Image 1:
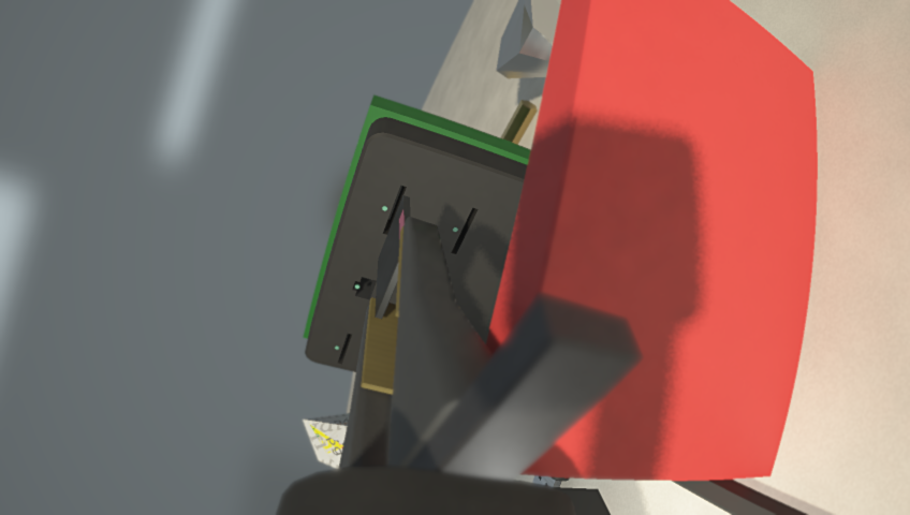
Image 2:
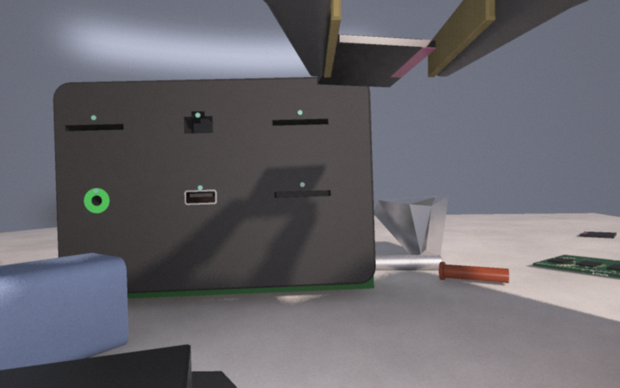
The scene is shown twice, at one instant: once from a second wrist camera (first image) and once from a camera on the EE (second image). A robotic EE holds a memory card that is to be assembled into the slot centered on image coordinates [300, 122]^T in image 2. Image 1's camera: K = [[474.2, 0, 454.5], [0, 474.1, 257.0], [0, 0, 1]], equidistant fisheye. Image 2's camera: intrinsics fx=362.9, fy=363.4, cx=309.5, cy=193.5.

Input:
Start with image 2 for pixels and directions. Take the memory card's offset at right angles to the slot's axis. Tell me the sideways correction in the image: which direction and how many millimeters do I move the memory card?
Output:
Left, 17 mm
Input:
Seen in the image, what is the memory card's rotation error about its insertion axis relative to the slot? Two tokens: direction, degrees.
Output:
clockwise 2
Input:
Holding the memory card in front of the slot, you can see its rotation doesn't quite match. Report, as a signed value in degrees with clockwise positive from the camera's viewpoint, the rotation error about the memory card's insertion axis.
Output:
+2 degrees
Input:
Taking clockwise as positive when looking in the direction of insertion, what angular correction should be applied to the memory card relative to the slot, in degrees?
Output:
-2°
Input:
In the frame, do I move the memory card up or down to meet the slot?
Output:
down
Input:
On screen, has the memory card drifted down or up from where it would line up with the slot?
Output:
Up
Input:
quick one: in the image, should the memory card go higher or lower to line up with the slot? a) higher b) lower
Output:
b
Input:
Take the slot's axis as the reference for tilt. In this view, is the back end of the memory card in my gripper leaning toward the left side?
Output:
No
